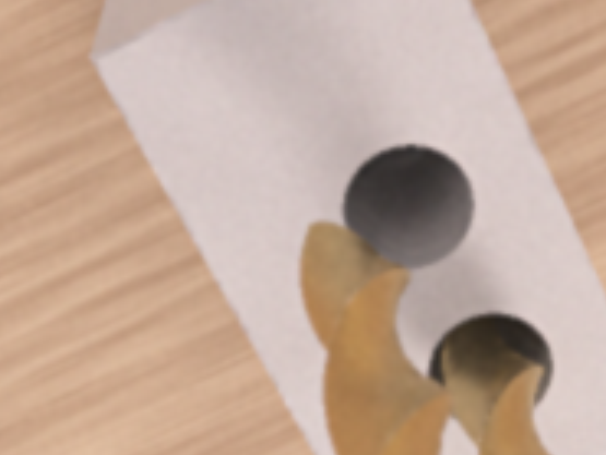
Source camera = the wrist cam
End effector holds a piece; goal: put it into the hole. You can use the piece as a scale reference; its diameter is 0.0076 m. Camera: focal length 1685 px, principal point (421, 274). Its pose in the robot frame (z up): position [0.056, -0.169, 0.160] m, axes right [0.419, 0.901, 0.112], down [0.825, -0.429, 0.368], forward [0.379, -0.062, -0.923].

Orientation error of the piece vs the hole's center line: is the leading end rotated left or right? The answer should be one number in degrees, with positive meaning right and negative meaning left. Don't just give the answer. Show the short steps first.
Leading end at (349, 257)
20 mm back along its center line: (381, 377)
If it were straight, that would be at (373, 378)
The difference has a component of 8.4 px right
At about 16.84 px/mm, that's 8.4 / 16.84 = 0.5 mm
Its rear end leans asin(0.5 / 20) = 1° that way, so its leading end points left
Answer: -1
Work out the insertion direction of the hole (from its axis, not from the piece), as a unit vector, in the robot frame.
[0.00, 0.00, -1.00]
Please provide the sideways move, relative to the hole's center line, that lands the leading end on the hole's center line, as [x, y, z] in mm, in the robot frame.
[1.4, 4.9, 0.0]
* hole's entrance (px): (408, 207)
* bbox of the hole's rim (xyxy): [342, 144, 474, 269]
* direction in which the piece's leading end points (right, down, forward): [-0.14, -0.37, 0.92]
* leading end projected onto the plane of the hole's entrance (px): (341, 221)
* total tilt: 1°
